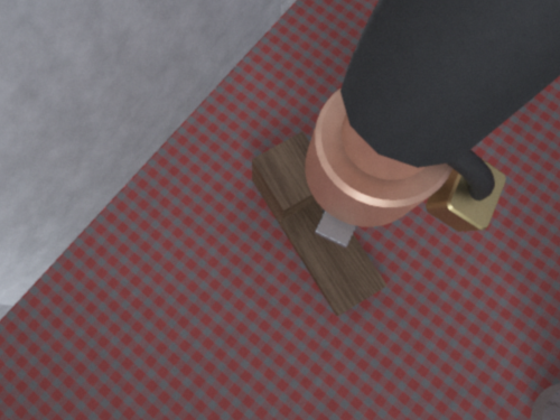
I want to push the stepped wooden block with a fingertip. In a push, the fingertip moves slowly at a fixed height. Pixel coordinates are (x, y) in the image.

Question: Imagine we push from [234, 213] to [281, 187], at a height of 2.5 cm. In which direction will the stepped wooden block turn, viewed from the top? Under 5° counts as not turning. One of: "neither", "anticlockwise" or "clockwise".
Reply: clockwise

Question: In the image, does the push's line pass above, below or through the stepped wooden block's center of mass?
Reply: Above it

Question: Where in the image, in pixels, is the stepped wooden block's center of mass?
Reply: [303, 204]

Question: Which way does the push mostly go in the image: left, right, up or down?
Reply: right
